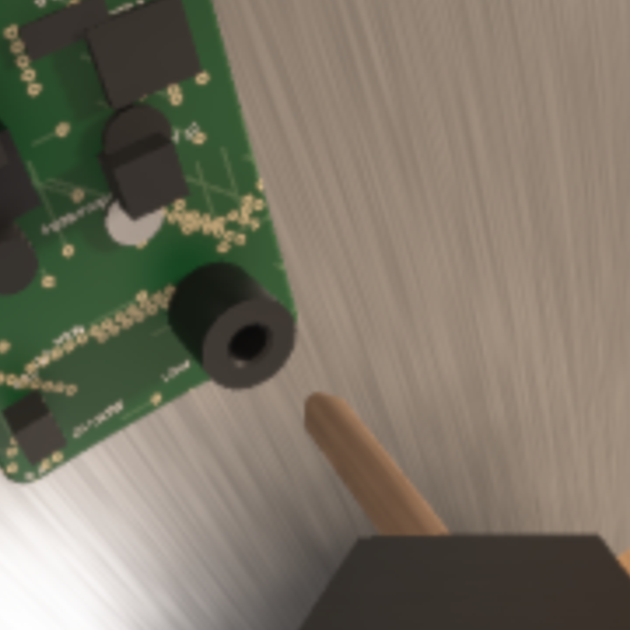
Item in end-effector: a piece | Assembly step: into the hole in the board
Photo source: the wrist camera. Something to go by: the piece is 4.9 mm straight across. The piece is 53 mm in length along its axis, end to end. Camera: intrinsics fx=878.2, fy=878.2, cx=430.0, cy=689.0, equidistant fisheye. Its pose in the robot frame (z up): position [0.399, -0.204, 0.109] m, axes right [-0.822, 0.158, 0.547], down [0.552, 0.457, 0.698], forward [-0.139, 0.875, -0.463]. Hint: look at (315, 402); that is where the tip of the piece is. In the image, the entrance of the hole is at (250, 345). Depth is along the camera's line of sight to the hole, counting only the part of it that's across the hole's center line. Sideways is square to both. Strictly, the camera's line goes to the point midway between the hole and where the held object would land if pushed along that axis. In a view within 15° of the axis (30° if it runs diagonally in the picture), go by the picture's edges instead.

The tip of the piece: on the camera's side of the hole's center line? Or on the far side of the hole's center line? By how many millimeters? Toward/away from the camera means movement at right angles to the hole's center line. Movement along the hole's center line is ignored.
Camera's side, 6.0 mm

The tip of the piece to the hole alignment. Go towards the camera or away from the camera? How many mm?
Away, 6.0 mm

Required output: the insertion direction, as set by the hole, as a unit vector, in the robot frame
[0.00, 0.00, -1.00]

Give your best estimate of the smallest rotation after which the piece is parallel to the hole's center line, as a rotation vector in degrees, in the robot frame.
[-1, -5, 0]

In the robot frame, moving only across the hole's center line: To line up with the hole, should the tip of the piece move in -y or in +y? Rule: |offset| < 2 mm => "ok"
+y

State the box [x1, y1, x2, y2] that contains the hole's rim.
[231, 327, 268, 363]

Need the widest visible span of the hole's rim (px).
41 px

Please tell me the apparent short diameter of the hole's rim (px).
32 px

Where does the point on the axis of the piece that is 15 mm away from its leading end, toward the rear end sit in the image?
(380, 488)

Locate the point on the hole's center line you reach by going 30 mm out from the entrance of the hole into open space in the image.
(373, 477)

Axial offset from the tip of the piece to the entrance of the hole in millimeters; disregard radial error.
22.2 mm

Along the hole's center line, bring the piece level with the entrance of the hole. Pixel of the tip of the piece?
(229, 312)

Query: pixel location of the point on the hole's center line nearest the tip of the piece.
(336, 437)
